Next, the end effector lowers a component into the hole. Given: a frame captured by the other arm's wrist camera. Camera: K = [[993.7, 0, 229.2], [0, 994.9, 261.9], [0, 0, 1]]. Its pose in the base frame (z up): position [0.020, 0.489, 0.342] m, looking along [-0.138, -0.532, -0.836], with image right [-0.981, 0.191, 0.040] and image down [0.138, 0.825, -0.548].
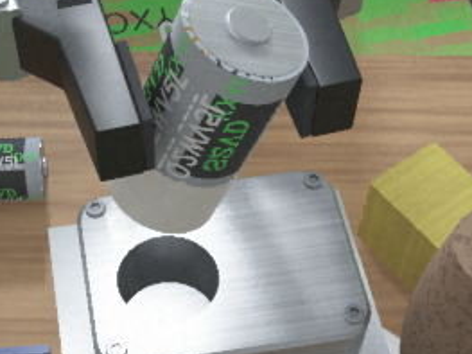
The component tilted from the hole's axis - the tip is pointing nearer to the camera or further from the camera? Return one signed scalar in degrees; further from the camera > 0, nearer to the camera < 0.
-1
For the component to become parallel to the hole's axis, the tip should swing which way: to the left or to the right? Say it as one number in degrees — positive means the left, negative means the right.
-20
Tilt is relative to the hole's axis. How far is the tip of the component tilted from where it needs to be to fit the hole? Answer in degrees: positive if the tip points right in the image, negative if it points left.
-20°
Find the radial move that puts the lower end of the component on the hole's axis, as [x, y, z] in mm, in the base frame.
[-0.9, 0.3, 0.0]
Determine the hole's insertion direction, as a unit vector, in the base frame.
[0.00, 0.00, -1.00]
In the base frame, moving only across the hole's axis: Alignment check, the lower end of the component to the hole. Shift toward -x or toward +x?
-x
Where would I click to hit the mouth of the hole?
(168, 277)
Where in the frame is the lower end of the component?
(161, 187)
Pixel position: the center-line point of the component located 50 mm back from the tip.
(247, 28)
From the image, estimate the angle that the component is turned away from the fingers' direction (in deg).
94 deg
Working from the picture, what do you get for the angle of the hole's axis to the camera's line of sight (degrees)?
32 deg
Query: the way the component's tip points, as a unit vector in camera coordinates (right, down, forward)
[-0.37, 0.54, 0.76]
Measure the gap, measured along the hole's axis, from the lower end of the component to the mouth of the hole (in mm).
37.8 mm
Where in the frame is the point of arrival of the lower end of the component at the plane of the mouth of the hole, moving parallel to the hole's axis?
(164, 277)
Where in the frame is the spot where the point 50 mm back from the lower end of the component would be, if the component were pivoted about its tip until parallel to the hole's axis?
(157, 20)
